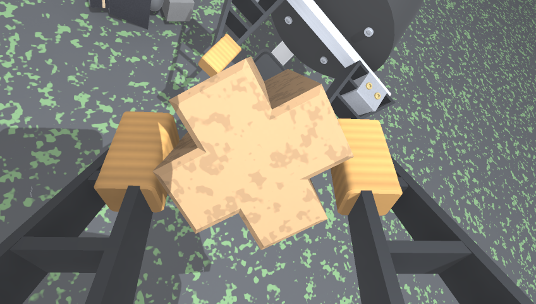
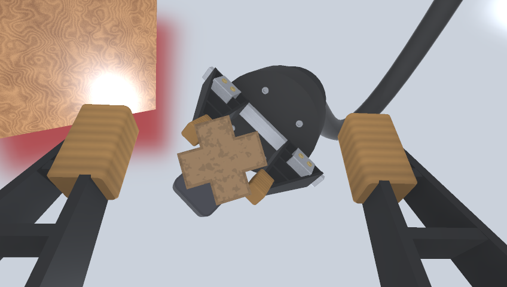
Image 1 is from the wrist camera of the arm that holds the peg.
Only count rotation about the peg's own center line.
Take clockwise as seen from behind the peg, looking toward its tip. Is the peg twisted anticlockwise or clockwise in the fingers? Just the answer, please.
anticlockwise
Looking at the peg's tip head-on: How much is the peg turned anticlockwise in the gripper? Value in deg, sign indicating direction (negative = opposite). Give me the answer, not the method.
-30
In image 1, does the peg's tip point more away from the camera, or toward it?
away
